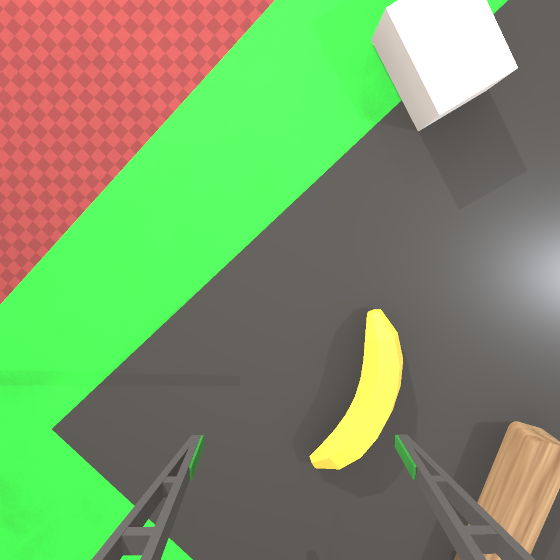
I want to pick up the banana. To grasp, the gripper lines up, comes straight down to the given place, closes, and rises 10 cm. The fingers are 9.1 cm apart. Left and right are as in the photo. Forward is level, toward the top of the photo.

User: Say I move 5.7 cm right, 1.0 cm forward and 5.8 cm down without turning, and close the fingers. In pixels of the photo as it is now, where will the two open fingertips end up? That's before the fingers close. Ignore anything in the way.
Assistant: (311, 371) and (451, 371)

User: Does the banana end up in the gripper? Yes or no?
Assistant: Yes

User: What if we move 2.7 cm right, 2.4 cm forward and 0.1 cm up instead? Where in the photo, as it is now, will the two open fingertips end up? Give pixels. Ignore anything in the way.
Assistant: (260, 393) and (456, 393)

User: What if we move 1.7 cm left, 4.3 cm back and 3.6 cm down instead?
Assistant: (191, 472) and (342, 472)
